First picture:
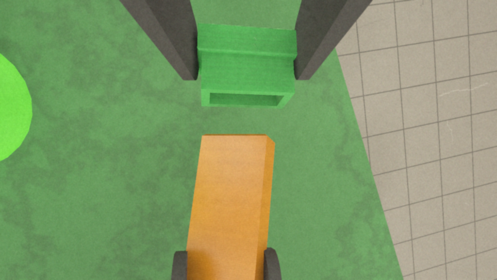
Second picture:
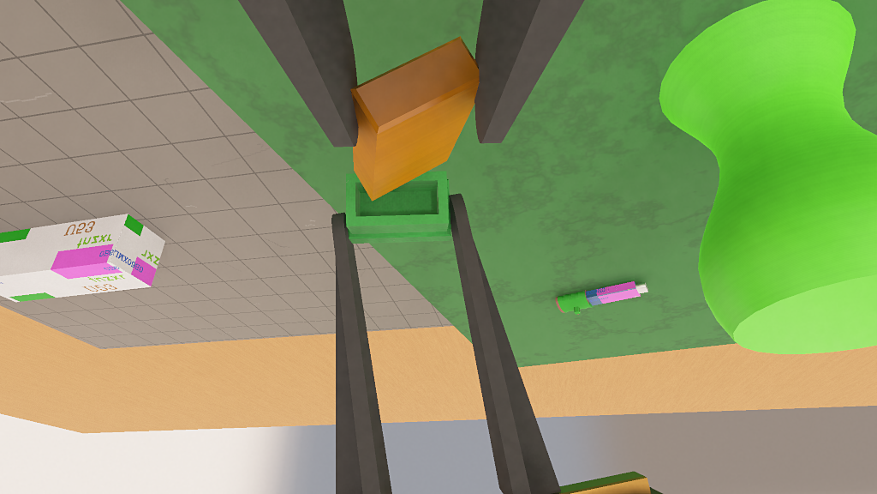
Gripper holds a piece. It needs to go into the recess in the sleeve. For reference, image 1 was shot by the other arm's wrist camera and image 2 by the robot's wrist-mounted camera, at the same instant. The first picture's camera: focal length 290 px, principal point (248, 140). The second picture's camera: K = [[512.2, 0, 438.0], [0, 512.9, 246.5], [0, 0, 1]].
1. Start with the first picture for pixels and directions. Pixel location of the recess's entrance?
(245, 99)

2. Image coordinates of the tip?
(238, 137)

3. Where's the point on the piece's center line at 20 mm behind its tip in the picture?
(233, 190)

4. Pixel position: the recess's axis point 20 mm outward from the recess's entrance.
(246, 153)

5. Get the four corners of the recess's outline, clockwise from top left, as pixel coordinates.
(210, 92), (284, 95), (276, 106), (209, 103)

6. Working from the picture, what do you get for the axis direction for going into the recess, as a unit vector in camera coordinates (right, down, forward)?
[-0.02, -0.98, 0.22]

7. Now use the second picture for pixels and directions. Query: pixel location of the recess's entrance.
(397, 198)

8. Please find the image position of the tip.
(400, 166)

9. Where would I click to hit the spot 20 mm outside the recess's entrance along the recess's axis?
(393, 179)

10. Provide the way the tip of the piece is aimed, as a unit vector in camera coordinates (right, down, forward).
[-0.15, 0.17, 0.97]

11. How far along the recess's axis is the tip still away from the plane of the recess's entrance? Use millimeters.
12.7 mm

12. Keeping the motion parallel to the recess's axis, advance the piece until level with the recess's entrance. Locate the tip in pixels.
(402, 179)

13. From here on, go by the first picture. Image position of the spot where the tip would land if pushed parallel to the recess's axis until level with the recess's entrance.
(238, 105)

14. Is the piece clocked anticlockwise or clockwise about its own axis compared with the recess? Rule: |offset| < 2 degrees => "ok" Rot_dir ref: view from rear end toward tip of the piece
Anticlockwise

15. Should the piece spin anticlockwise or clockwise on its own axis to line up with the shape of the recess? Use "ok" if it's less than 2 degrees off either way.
Clockwise

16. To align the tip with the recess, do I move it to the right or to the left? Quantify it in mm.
Right, 2.7 mm

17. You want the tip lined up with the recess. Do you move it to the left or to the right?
Right

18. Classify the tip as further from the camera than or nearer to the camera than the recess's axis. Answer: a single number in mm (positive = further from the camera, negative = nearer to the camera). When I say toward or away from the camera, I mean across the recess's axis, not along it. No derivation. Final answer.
6.0

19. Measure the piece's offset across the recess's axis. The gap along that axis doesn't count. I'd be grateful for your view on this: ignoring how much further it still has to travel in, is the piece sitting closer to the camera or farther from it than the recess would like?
farther

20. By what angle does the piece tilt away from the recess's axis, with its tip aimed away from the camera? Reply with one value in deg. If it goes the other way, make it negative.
1

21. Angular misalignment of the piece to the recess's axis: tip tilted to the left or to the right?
Right

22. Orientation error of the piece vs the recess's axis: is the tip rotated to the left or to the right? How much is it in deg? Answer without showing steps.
Right, 7 degrees

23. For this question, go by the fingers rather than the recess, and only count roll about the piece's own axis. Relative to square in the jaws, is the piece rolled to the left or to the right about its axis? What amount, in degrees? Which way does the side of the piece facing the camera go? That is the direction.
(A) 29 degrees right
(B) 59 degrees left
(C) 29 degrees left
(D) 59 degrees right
C

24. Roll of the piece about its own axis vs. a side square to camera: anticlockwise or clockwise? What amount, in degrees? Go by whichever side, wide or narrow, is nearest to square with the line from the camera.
Anticlockwise, 24 degrees
